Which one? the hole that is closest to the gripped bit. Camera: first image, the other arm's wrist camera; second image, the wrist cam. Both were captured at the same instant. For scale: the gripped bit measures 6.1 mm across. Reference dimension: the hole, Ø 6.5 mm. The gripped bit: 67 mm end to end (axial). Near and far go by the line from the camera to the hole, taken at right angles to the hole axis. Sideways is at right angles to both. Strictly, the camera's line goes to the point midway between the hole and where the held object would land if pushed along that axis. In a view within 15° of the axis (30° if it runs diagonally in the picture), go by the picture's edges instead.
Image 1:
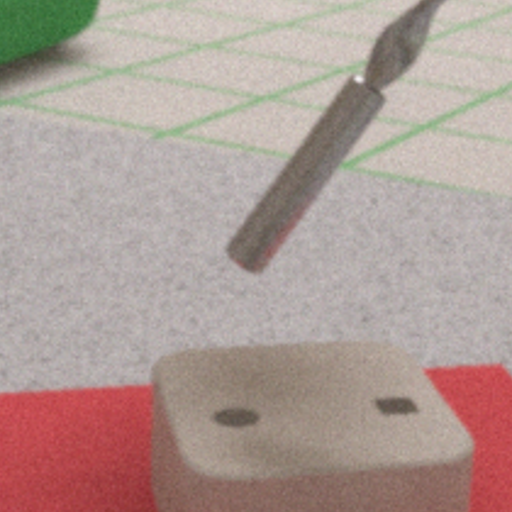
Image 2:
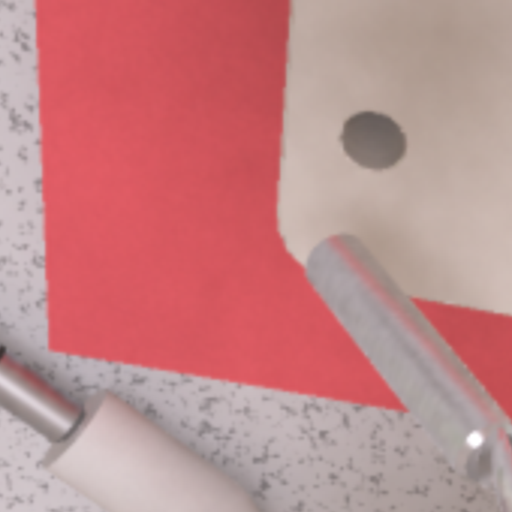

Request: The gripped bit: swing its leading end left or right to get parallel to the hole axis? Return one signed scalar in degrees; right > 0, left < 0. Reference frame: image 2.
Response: 33

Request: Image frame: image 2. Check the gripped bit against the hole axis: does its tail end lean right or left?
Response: right

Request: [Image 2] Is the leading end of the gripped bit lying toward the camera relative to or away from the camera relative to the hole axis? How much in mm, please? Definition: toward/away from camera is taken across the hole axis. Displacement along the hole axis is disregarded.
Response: 0 mm

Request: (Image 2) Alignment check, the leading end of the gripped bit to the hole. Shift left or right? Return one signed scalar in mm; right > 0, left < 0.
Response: 0
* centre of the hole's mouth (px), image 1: [236, 416]
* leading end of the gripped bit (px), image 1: [241, 263]
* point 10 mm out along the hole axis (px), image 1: [238, 351]
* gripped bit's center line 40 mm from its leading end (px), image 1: [413, 26]
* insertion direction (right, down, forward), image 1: [-0.08, 0.94, 0.32]
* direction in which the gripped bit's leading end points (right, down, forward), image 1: [-0.59, 0.80, 0.07]
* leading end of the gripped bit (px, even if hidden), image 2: [333, 259]
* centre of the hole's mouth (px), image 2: [372, 142]
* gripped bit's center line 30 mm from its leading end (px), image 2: [491, 455]
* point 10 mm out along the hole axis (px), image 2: [356, 189]
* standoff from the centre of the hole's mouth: 23 mm
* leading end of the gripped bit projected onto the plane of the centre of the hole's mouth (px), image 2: [372, 142]
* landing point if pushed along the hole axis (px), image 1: [236, 416]

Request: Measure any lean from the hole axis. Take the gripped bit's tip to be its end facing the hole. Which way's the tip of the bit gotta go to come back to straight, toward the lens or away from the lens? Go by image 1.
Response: Away

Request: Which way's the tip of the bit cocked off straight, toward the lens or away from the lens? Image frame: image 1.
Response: Toward
